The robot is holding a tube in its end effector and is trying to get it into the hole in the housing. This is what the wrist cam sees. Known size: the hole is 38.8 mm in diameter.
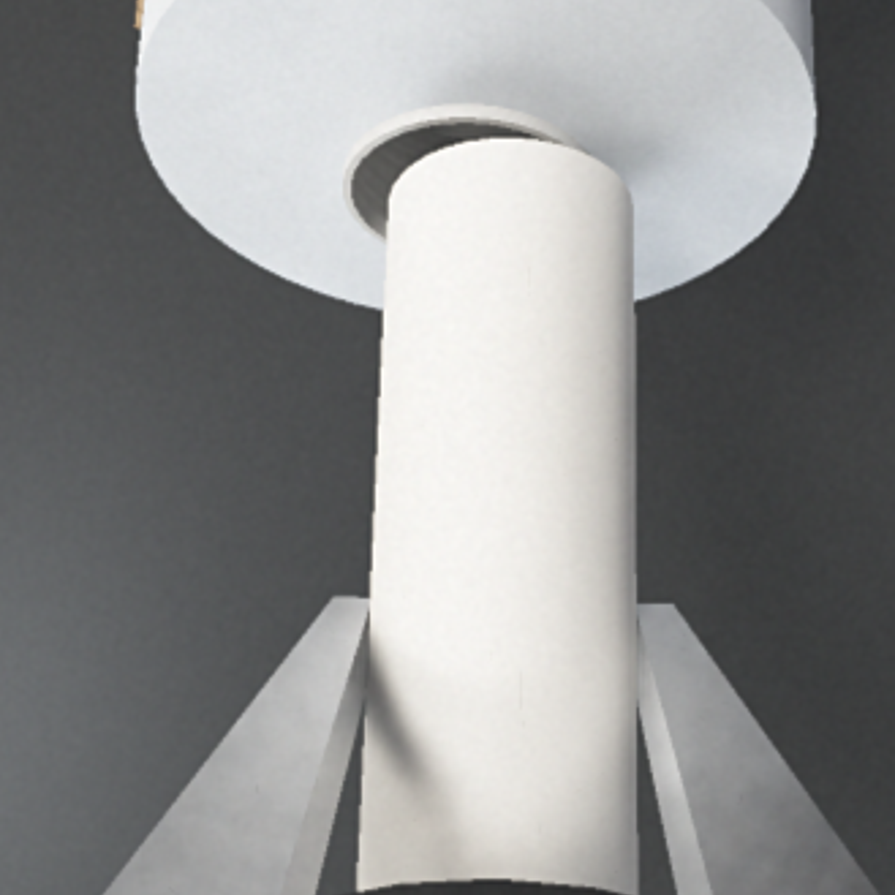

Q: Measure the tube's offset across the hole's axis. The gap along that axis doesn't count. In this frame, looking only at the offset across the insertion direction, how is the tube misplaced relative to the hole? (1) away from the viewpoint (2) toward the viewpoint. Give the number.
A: 2

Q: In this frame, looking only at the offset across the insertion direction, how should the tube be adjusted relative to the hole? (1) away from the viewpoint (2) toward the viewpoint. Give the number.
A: 1

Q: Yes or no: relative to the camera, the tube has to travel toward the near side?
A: No

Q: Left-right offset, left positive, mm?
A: -6.4 mm

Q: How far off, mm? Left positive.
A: -6.4 mm
